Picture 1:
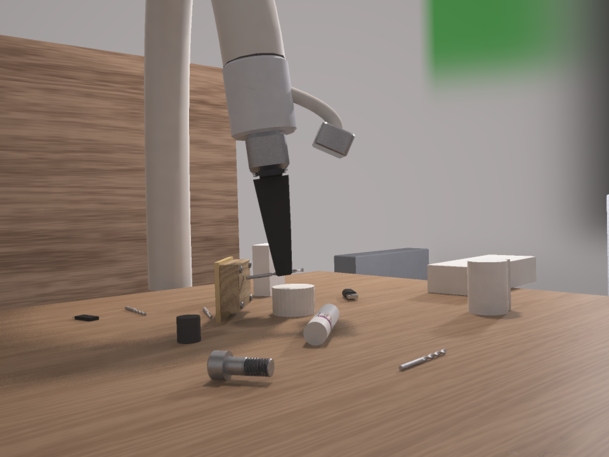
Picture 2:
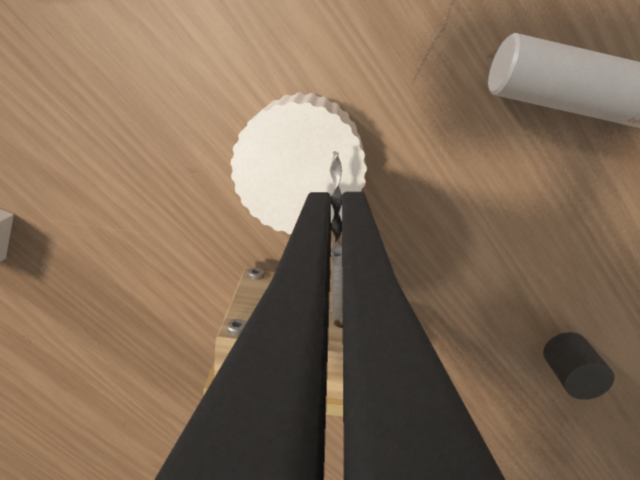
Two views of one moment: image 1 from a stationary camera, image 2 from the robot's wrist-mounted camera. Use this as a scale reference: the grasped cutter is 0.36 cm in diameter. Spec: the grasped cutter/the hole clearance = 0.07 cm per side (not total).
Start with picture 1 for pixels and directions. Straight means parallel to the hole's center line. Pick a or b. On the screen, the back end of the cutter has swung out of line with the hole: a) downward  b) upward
b

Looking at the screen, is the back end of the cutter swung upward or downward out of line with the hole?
upward
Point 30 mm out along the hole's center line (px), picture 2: (354, 246)

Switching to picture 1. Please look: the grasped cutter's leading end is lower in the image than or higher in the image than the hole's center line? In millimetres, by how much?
0.2 mm higher
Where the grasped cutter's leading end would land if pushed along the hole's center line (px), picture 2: (336, 323)
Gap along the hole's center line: 2.6 mm
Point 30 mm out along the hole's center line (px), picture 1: (272, 277)
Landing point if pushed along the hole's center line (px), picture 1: (243, 278)
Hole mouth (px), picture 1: (243, 278)
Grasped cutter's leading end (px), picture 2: (337, 316)
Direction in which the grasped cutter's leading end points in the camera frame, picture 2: [0.03, 0.86, 0.51]

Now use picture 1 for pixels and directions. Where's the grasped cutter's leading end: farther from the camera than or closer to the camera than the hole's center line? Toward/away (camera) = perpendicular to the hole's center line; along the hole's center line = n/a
Farther

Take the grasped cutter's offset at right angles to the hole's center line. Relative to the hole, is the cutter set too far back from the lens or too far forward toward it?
Too far back from the lens, 1.4 mm.
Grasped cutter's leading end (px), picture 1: (246, 278)
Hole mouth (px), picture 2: (340, 323)

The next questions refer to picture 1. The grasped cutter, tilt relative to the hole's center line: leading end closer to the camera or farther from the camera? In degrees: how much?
8.1° closer

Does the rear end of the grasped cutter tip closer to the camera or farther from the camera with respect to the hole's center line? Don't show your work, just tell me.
Farther
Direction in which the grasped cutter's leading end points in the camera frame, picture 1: [-0.99, 0.14, -0.06]
